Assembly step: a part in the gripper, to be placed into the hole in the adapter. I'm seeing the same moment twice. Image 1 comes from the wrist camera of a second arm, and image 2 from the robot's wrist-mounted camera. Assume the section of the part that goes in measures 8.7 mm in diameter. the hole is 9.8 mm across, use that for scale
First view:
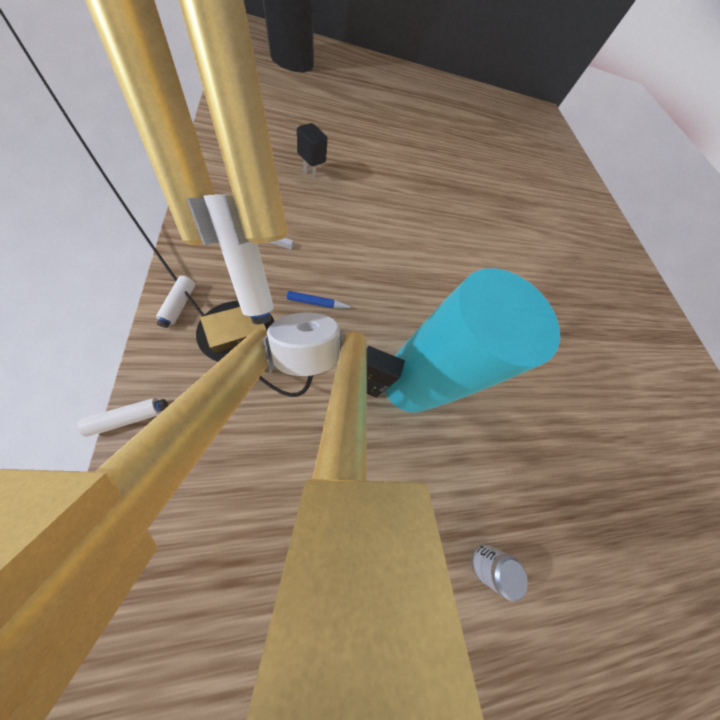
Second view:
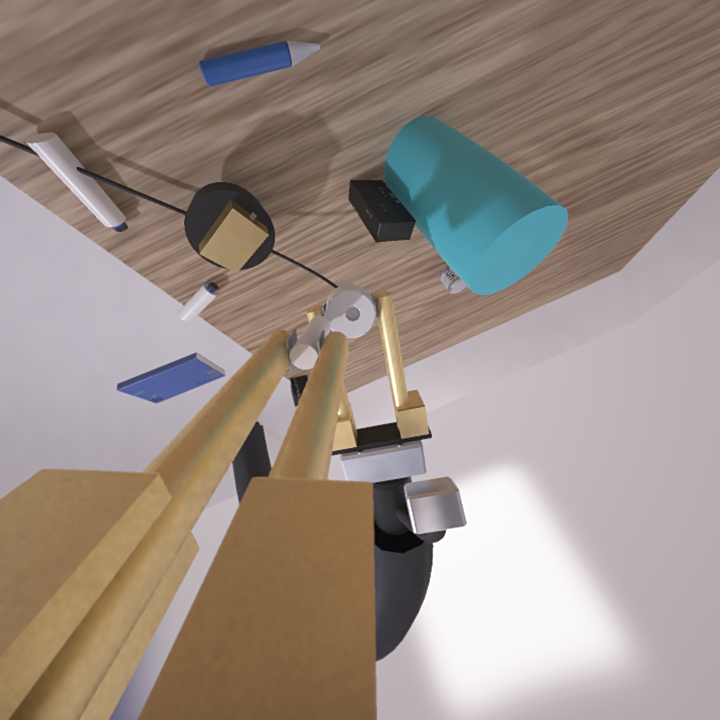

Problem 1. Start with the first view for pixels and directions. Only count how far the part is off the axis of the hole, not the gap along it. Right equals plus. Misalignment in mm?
-20.7 mm

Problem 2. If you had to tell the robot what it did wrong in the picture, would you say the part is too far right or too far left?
I'd say it's too far left.

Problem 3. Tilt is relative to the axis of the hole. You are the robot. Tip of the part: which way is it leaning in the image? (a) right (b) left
a

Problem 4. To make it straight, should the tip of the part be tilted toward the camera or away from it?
The tip should be tilted 4° away from the camera.

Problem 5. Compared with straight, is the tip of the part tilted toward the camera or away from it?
The tip is tilted 4° toward the camera.
